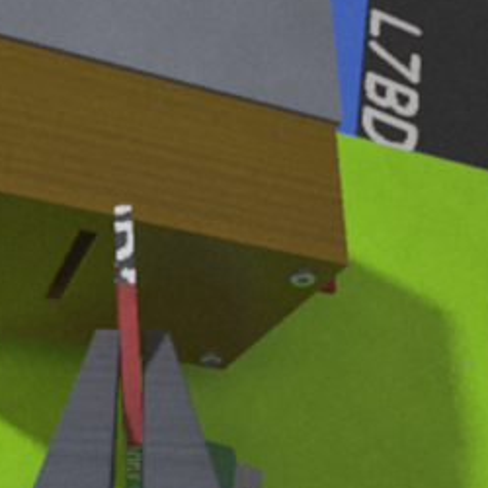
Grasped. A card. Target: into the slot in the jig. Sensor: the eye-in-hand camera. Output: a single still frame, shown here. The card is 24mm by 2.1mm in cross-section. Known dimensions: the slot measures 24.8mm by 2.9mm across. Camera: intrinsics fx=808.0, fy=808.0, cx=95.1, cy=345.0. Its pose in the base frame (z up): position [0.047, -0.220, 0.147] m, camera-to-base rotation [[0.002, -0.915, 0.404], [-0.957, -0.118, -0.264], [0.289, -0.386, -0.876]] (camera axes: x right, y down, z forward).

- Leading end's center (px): [122, 246]
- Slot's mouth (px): [69, 269]
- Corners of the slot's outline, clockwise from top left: [81, 230], [98, 234], [59, 301], [44, 299]
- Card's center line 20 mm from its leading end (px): [128, 377]
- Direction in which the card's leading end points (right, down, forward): [-0.03, -0.94, 0.33]
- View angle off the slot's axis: 60 degrees
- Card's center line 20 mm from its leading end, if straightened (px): [117, 373]
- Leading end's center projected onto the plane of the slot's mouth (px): [124, 203]
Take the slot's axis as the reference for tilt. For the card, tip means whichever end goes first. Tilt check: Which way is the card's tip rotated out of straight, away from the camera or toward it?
The tip is rotated 5° toward the camera.
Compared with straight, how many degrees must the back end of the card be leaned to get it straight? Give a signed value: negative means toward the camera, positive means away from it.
-5°
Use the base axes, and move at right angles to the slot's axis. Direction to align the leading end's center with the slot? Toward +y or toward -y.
+y
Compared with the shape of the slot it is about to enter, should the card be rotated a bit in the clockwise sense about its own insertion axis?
Yes
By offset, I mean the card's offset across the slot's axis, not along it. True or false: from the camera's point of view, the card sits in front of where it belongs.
True
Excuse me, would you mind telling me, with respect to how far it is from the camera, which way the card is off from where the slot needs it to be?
Too near the camera
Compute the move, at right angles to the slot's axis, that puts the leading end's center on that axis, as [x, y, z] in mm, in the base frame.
[0.1, 2.5, -22.1]
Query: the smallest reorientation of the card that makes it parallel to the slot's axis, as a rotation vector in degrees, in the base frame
[0, 3, -6]
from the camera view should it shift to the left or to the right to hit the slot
to the left
